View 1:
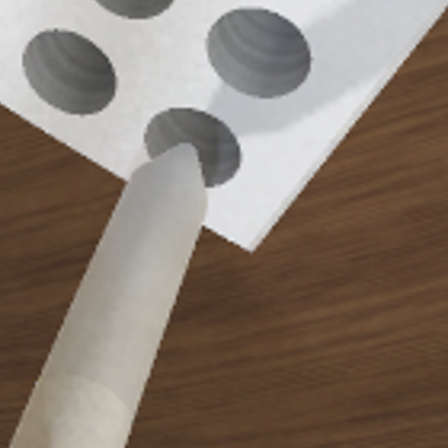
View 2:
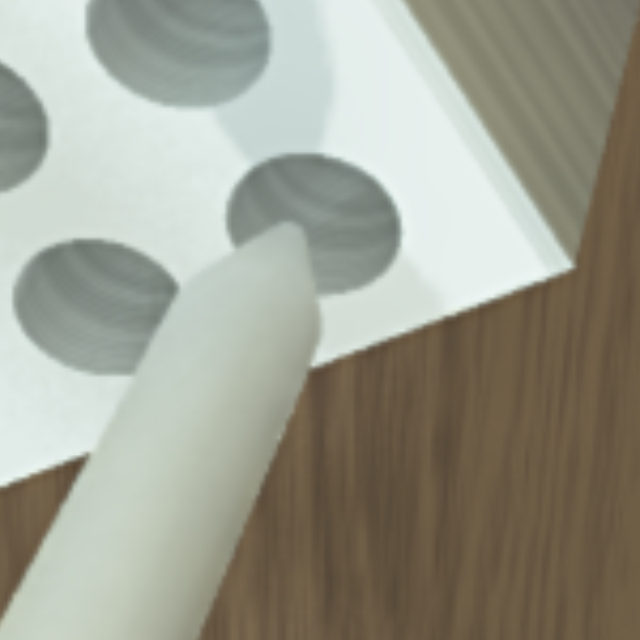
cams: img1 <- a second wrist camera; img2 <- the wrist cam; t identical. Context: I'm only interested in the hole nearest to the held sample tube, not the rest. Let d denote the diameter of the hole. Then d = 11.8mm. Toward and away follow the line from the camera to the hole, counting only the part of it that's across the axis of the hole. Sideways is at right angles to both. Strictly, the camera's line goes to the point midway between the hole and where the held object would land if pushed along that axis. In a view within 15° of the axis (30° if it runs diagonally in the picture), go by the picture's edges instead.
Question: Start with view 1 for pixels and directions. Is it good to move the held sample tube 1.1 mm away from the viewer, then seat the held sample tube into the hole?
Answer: Yes. It's already straight, so go ahead.
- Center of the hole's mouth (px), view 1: [192, 148]
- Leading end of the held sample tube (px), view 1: [186, 150]
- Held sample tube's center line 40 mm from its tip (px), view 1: [81, 411]
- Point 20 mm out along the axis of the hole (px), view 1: [145, 262]
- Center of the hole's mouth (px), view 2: [313, 225]
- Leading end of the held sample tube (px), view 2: [288, 236]
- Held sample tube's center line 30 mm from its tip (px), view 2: [112, 605]
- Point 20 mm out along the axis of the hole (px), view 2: [213, 444]
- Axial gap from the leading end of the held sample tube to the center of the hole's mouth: 2.0 mm
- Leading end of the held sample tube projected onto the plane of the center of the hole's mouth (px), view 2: [297, 217]
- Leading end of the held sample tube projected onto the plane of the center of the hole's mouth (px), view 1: [191, 140]
